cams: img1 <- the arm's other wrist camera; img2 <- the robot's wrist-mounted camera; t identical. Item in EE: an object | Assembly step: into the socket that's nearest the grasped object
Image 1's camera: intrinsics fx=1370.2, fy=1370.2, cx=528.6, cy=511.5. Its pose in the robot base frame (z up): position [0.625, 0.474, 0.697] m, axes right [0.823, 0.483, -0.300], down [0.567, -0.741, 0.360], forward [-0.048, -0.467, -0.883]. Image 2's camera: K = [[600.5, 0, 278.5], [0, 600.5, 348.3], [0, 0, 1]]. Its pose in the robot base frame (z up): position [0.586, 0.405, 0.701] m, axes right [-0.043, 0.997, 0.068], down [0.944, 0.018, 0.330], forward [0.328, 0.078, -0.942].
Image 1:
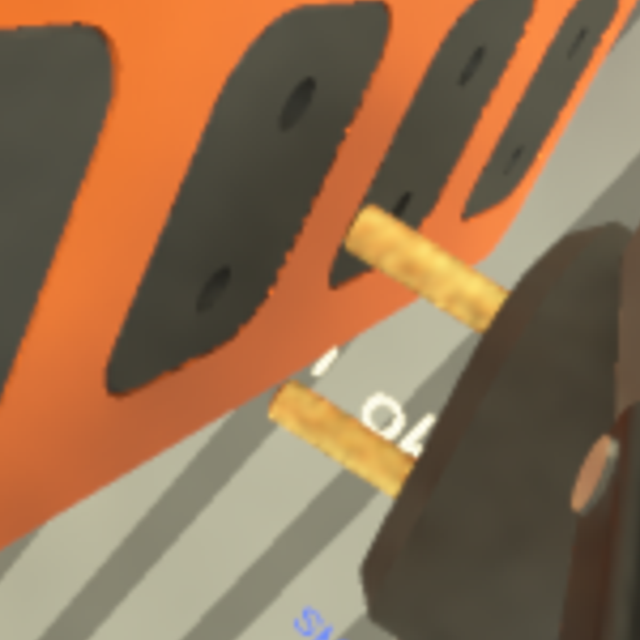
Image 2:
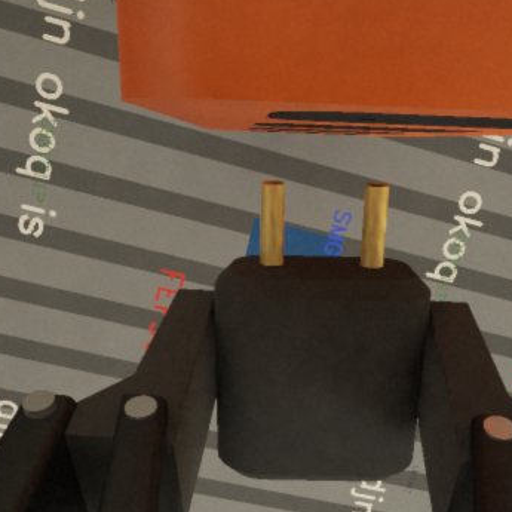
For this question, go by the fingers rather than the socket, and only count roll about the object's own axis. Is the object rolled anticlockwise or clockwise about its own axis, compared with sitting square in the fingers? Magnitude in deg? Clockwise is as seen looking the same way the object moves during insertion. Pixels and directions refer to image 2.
clockwise, 4°

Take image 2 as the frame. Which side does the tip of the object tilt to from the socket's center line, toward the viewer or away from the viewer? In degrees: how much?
toward, 1°

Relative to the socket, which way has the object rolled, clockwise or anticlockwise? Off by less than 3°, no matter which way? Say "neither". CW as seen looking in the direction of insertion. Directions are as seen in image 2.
anticlockwise

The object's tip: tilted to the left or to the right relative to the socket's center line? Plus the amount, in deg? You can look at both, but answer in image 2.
left, 1°

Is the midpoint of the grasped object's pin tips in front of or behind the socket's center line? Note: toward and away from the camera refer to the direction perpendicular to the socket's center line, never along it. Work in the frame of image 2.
in front
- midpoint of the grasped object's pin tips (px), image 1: (315, 313)
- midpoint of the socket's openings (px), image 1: (253, 200)
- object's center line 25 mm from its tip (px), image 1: (552, 465)
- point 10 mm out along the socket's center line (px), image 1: (347, 263)
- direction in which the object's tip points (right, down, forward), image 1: [-0.84, -0.54, 0.04]
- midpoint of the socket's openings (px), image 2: (360, 128)
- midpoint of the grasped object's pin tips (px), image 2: (325, 181)
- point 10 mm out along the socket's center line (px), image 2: (356, 186)
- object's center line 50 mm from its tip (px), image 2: (314, 427)
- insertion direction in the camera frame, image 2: [0.04, -0.94, -0.33]
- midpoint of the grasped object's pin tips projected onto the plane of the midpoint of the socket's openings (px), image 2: (328, 127)
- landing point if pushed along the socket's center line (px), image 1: (229, 255)
